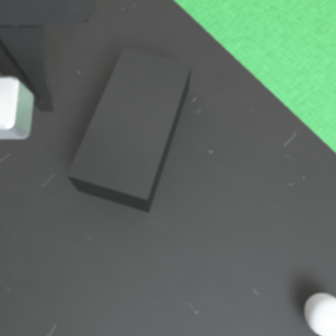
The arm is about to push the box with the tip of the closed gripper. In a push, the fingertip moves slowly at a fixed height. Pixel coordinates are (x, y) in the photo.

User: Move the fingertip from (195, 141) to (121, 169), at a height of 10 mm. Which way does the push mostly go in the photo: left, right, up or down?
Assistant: left

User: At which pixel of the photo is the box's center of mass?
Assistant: (136, 126)

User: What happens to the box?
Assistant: It slides, and turns clockwise by about 30° (seen from above).
